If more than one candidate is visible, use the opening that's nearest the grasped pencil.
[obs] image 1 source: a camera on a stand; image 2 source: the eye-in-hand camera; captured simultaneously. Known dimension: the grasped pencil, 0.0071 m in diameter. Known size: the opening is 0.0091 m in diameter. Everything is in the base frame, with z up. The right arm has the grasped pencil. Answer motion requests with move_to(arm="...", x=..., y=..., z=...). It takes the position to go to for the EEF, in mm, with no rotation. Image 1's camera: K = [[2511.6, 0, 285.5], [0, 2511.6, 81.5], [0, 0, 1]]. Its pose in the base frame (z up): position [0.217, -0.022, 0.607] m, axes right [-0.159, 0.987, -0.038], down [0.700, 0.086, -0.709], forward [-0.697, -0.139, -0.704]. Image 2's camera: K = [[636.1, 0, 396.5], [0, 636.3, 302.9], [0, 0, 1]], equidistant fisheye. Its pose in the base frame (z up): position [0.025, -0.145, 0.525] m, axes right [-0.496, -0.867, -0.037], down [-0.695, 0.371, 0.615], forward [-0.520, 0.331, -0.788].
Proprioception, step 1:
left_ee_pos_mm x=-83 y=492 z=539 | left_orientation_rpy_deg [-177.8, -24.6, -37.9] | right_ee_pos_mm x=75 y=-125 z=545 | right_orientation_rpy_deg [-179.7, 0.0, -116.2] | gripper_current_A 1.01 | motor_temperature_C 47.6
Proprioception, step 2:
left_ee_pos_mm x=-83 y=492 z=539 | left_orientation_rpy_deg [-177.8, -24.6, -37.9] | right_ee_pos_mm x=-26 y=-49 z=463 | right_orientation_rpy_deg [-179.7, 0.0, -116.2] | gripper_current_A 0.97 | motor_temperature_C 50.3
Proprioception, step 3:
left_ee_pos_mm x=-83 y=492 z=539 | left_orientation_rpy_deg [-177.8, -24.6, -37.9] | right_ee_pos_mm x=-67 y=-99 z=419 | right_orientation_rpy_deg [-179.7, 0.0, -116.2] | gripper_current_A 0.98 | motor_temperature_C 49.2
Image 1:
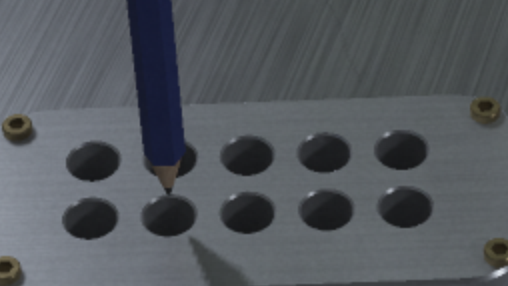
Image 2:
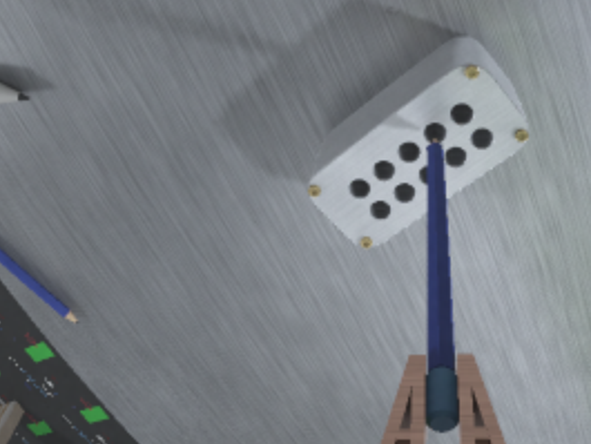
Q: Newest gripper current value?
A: 0.98 A

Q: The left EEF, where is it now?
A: x=-83 y=492 z=539

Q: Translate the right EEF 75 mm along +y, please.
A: move_to(arm="right", x=-67, y=-24, z=419)
